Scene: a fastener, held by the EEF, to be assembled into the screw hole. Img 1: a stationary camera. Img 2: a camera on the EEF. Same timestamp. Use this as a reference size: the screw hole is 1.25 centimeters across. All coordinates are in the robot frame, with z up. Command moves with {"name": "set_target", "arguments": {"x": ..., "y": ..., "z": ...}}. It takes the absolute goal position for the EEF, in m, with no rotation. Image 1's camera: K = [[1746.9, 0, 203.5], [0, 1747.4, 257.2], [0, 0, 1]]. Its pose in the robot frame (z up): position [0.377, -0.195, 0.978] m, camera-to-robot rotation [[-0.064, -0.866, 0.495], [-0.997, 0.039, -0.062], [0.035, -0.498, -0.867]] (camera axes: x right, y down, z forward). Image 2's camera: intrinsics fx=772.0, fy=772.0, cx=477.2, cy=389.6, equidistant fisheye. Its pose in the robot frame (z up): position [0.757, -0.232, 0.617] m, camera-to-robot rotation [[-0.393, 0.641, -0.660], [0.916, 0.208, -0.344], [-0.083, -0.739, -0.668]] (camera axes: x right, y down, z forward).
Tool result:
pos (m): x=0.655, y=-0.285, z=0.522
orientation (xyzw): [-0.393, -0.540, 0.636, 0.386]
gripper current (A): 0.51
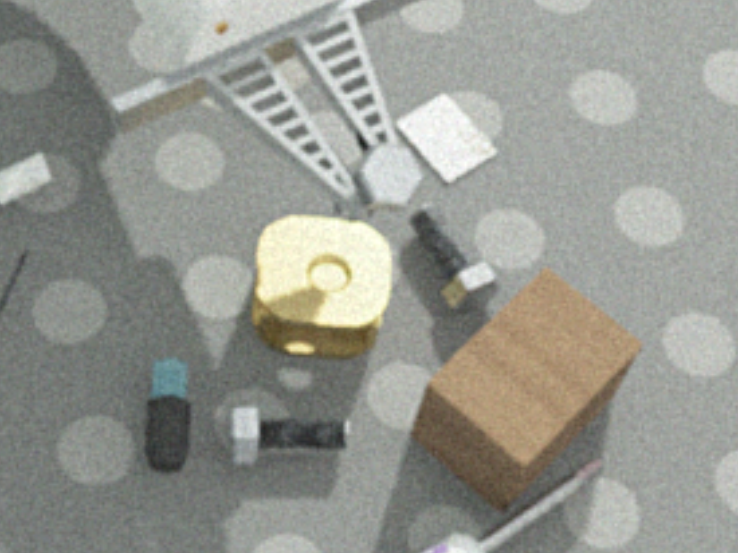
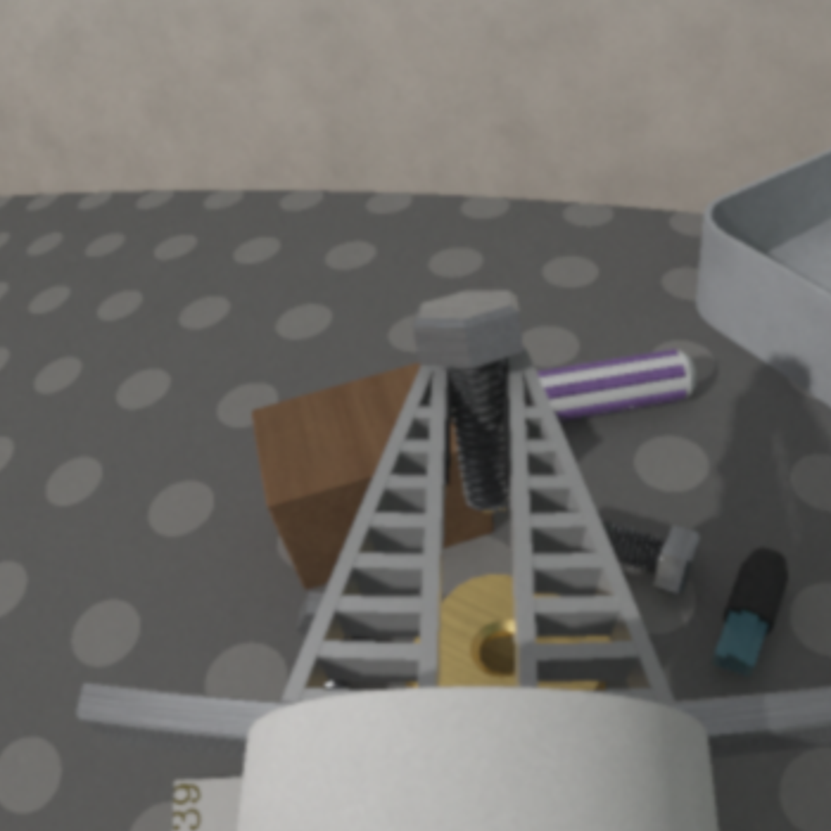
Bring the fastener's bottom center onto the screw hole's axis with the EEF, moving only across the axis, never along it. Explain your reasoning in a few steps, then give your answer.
Now at x=0.655, y=-0.285, z=0.522
Move by x=0.006, y=0.001, z=0.000
x: 0.655 + 0.006 = 0.661
y: -0.285 + 0.001 = -0.284
z: 0.522 + 0.000 = 0.522
Answer: {"name": "set_target", "arguments": {"x": 0.661, "y": -0.284, "z": 0.522}}
